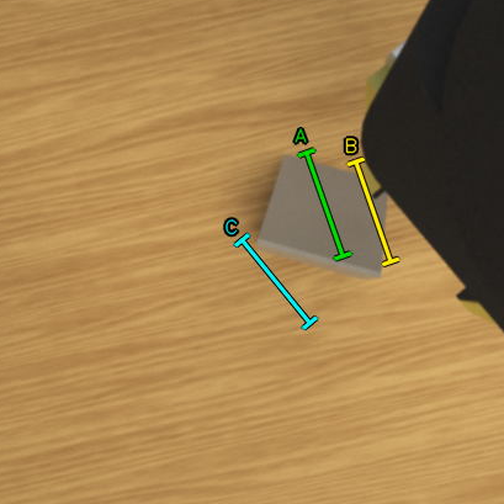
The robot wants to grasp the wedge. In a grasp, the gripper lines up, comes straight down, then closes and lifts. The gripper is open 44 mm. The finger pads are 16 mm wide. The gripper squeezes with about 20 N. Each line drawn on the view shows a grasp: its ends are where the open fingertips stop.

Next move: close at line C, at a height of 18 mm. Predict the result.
A finger catches its edge, and pushes it aside.
